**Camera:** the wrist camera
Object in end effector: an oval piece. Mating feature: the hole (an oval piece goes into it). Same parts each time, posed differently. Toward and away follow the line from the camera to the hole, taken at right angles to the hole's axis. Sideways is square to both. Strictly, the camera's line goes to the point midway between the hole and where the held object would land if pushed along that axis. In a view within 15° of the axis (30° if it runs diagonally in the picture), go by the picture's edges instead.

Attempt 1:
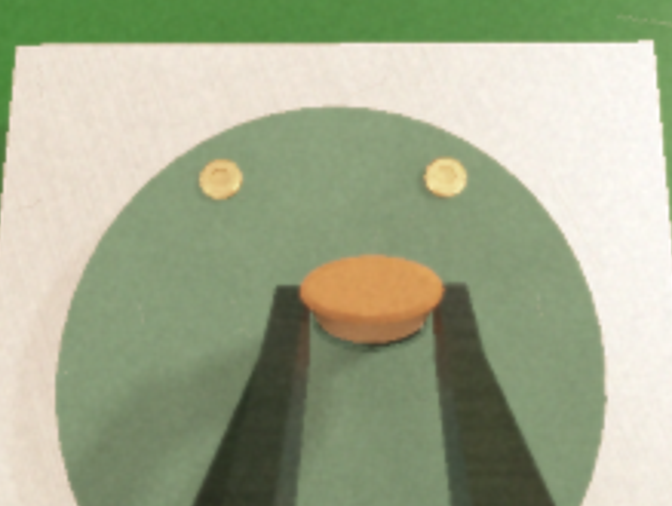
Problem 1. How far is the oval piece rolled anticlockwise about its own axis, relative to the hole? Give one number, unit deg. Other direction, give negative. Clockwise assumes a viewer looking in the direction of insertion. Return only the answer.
0
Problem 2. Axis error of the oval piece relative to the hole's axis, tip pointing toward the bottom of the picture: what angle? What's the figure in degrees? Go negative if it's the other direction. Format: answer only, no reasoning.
0
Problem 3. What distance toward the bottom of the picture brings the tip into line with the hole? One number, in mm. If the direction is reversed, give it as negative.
0.0
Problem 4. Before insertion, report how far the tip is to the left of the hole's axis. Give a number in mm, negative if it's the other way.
0.0
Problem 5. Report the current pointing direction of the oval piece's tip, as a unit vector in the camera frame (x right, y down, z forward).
[-0.02, 0.28, 0.96]

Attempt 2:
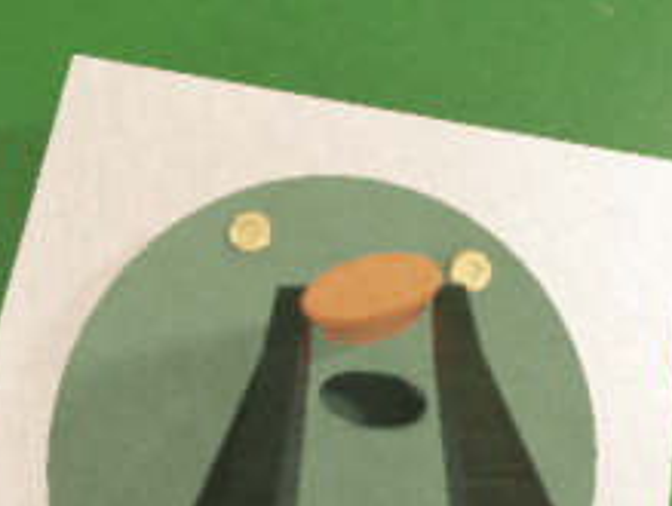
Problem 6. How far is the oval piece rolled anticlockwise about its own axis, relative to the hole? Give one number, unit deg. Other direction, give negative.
24
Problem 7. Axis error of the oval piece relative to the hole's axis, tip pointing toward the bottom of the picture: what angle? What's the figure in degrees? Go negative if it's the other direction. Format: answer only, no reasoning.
0
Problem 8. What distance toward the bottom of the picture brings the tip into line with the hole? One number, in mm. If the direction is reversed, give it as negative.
12.2
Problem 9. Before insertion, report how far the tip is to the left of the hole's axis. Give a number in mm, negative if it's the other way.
0.6
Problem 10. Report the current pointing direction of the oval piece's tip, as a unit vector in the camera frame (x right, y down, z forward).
[-0.02, 0.28, 0.96]

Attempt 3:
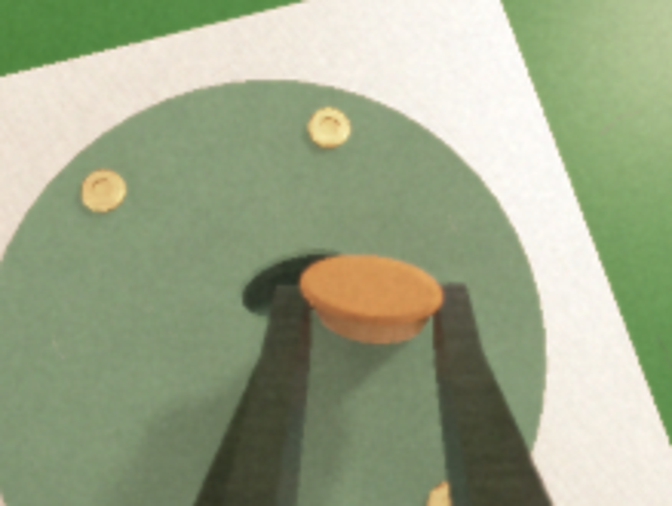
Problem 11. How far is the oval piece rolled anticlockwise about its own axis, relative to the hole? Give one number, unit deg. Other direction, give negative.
-25
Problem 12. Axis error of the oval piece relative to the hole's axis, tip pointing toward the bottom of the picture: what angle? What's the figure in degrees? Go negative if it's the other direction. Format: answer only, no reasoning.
-2
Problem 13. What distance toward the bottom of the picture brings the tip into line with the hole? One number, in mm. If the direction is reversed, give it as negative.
-4.9
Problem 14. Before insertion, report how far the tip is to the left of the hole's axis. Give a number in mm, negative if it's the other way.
-11.7
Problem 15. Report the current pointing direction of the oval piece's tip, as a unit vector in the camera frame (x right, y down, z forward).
[-0.02, 0.28, 0.96]

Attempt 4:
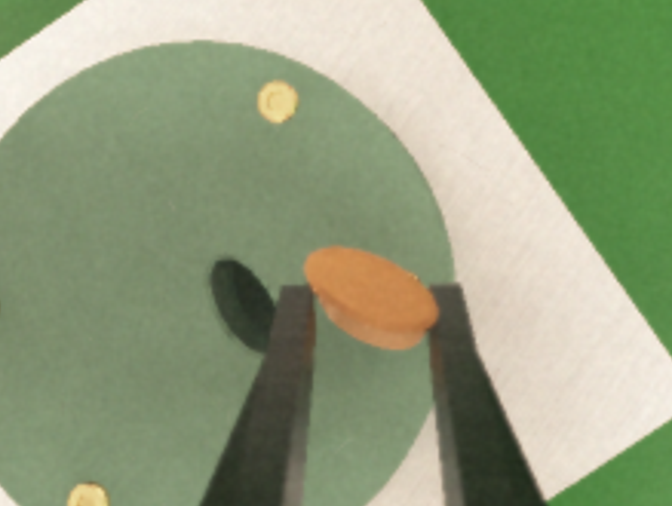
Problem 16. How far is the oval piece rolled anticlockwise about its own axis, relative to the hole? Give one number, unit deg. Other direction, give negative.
32
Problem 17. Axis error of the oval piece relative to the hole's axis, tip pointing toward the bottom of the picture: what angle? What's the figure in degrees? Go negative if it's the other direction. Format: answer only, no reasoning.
9
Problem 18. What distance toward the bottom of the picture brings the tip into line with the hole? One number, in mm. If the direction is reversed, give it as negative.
-1.3
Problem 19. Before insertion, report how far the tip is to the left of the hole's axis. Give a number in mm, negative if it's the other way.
-21.2
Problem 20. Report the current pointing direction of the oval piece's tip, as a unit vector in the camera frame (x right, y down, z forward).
[-0.02, 0.28, 0.96]

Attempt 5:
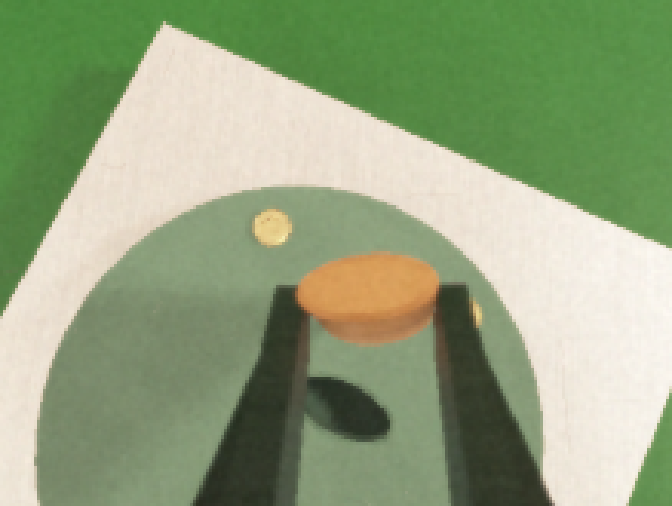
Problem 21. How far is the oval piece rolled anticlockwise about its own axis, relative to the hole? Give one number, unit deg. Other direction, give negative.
31
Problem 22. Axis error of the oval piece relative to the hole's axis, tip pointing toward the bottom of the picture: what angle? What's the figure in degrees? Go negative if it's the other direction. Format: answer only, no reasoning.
3
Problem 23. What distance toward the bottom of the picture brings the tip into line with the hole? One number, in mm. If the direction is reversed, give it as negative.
14.1
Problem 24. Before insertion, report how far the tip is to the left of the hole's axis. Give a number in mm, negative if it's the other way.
-6.3
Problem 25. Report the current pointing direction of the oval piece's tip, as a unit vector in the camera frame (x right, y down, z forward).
[0.02, 0.29, 0.96]

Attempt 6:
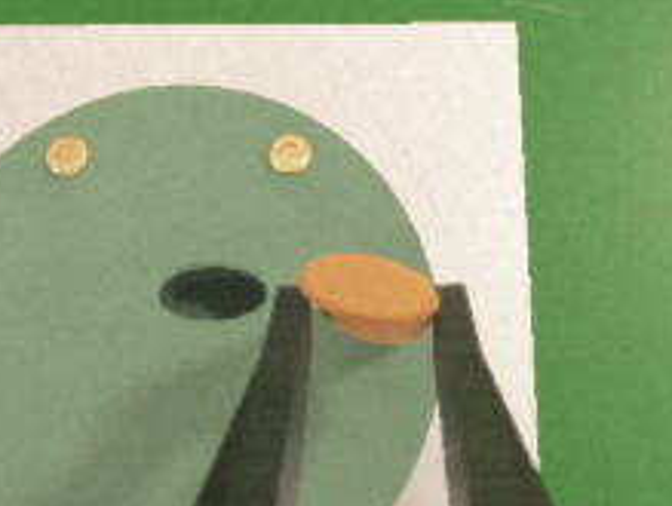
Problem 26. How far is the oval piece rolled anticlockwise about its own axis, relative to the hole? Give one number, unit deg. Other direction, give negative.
-13
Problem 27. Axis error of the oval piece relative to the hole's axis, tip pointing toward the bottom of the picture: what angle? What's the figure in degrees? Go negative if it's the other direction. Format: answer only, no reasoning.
0
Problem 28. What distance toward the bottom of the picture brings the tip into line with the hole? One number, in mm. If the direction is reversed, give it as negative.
-4.2
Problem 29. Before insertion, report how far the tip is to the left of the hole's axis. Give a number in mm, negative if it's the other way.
-26.5
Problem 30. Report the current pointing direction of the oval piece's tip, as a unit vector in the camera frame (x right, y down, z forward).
[0.01, 0.27, 0.96]

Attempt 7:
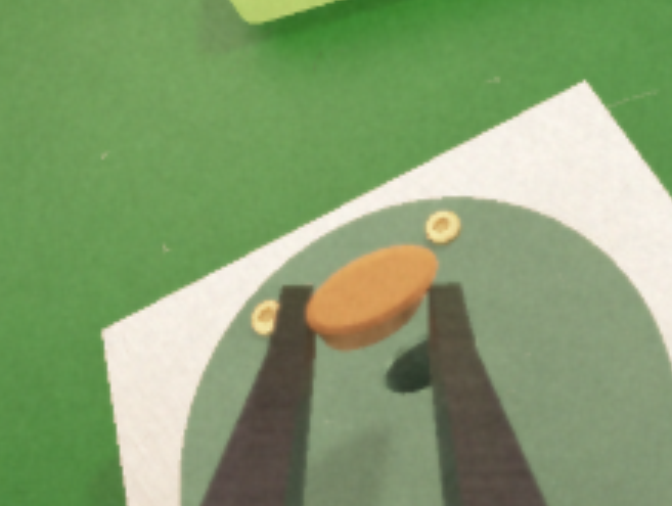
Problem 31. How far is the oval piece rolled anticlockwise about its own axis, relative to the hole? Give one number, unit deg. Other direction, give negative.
4
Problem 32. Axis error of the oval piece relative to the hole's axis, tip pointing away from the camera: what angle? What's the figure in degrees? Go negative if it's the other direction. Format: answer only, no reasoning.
31
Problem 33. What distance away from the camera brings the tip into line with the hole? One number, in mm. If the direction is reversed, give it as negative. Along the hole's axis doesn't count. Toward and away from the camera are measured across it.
0.6
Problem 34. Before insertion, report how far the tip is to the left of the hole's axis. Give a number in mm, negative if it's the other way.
3.2
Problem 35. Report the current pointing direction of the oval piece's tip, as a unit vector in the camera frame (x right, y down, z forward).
[-0.02, 0.28, 0.96]
